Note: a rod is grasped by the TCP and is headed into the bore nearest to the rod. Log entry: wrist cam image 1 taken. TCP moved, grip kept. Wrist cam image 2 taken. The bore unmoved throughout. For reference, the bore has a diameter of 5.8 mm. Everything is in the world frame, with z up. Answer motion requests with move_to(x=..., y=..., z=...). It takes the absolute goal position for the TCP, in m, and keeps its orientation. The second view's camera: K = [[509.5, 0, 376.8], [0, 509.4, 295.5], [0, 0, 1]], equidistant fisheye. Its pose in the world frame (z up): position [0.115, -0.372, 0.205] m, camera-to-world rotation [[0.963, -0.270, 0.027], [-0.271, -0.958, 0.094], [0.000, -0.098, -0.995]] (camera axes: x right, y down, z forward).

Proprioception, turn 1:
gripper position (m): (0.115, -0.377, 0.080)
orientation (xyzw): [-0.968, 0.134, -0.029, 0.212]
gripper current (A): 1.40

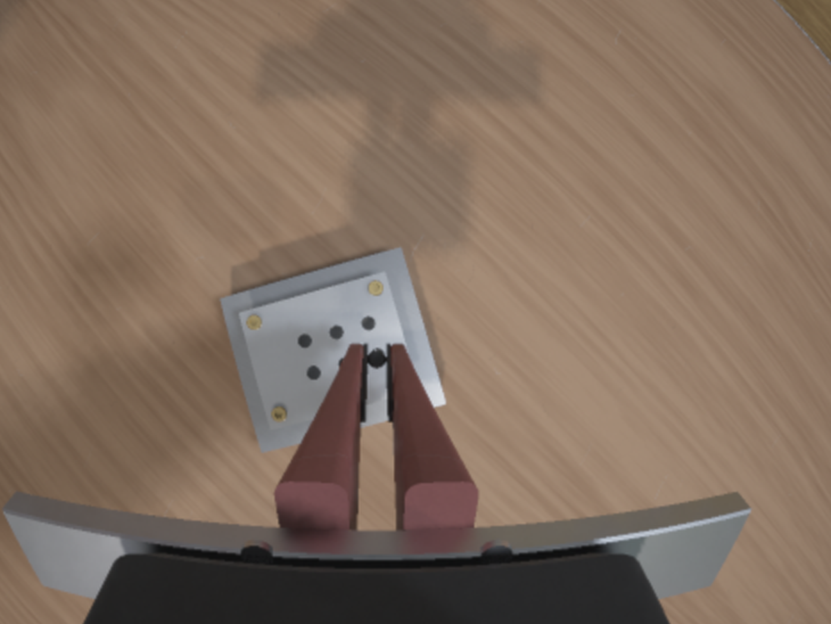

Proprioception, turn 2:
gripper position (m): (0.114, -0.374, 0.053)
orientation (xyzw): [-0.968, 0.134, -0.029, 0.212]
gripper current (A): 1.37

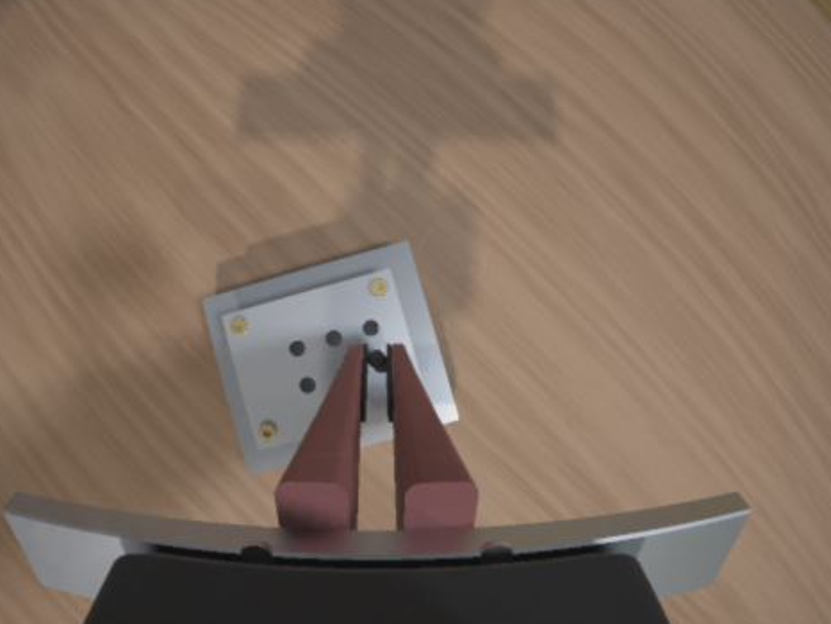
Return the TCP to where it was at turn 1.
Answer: move_to(x=0.115, y=-0.377, z=0.080)
